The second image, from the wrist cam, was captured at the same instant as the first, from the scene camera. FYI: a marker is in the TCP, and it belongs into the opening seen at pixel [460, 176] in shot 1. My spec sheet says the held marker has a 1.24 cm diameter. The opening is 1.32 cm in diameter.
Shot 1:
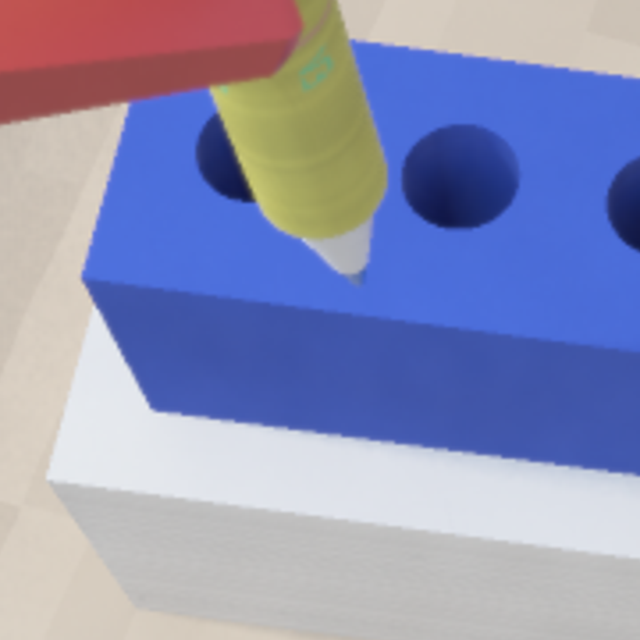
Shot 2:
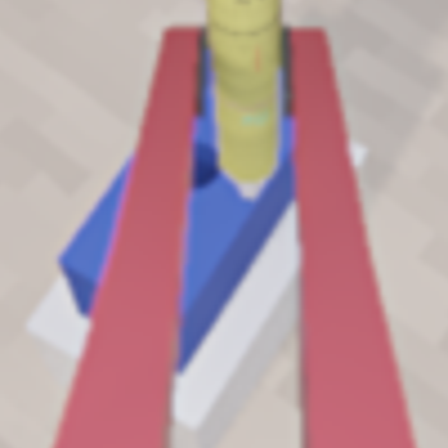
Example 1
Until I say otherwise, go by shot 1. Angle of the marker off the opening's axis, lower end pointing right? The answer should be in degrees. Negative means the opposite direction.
+2

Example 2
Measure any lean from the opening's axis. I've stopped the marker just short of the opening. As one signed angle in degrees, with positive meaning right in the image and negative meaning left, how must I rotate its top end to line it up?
2°

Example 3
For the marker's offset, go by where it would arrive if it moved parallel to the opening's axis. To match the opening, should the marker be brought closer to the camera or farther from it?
Farther

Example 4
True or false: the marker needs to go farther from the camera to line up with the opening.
True
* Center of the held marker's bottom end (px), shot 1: [358, 281]
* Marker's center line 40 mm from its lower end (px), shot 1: [290, 94]
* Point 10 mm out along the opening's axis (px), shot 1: [454, 135]
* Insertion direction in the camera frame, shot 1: [-0.06, 0.44, 0.89]
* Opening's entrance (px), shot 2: [195, 165]
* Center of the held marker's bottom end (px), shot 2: [250, 200]
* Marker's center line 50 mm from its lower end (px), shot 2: [246, 96]
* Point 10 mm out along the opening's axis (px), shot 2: [193, 146]
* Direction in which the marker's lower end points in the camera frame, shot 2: [0.10, 0.48, 0.87]
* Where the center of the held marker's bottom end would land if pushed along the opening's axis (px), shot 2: [249, 221]
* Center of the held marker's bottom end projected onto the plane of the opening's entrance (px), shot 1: [370, 326]

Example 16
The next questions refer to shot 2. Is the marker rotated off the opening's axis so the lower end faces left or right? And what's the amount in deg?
Right, 1°

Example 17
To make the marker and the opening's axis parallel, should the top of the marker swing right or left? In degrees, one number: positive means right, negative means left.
+1
